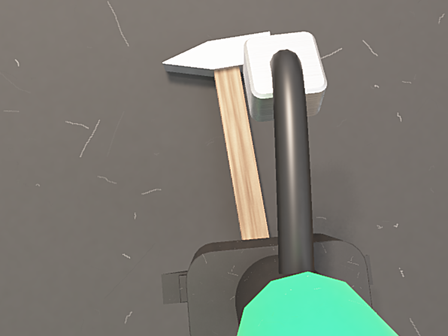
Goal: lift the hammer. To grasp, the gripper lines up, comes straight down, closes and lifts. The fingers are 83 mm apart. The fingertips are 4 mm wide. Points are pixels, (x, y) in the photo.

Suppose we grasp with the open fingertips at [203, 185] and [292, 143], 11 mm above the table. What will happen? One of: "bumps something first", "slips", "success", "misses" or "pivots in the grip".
pivots in the grip
